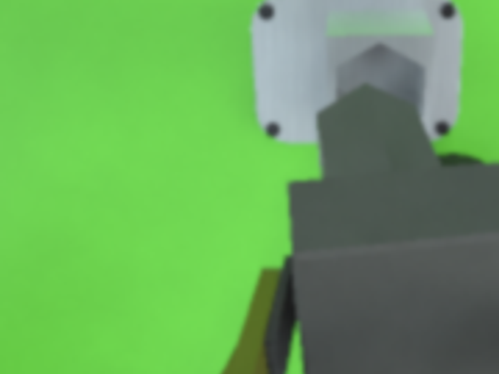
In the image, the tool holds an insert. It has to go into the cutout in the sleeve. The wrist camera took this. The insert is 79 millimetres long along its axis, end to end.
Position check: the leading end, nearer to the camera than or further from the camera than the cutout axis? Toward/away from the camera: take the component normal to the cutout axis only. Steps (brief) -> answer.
Leading end at (366, 134), cutout at (379, 92)
Gap along the axis ≈ 26.5 mm
Pushed straight in, it lands at (364, 99)
Its miss has a component of 6.0 px further from the camera
Scale that way ≈ 3.03 px/mm
Offset = 6.0 / 3.03 = 2.0 mm
Answer: further
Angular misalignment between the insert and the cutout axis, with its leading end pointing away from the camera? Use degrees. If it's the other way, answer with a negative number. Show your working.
If it were straight, the insert would be seen about 24° from end-on
It's seen about 30° from end-on
Its rear end leans 30 - 24 = 6° further from the camera, so its leading end points nearer to the camera
Answer: -6
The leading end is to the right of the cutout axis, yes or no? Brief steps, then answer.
Leading end at (366, 134), cutout at (379, 92)
Gap along the axis ≈ 26.5 mm
Pushed straight in, it lands at (364, 99)
Its miss has a component of 15.5 px to the left
Scale that way ≈ 3.25 px/mm
Offset = 15.5 / 3.25 = 4.8 mm
Answer: no
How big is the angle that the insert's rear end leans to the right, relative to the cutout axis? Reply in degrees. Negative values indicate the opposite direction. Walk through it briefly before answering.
Leading end at (366, 134)
50 mm back along its center line: (396, 244)
If it were straight, that would be at (372, 229)
The difference has a component of 22.5 px to the right
At about 4.67 px/mm, that's 22.5 / 4.67 = 4.8 mm
Its rear end leans asin(4.8 / 50) = 6° that way, so its leading end points to the left
Answer: +6
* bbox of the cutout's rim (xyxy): [334, 45, 425, 136]
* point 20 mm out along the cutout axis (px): (382, 117)
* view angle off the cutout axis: 21 degrees
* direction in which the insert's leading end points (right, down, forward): [-0.11, -0.46, 0.88]
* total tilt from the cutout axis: 8 degrees
